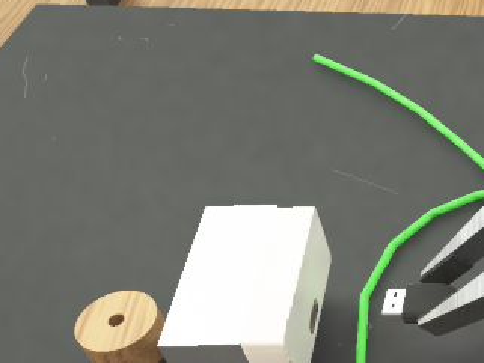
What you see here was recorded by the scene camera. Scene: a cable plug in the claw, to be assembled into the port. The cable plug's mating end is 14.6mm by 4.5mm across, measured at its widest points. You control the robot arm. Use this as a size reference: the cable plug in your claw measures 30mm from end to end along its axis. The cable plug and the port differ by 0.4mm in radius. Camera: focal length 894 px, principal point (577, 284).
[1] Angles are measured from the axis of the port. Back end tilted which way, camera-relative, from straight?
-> Toward the camera.

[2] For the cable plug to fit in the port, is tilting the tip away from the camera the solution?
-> No

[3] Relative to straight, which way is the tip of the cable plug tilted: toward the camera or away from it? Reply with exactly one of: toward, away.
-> away

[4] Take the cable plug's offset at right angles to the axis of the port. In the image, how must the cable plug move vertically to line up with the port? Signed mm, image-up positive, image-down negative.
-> -4.5 mm

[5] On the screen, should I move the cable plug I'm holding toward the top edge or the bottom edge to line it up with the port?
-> bottom
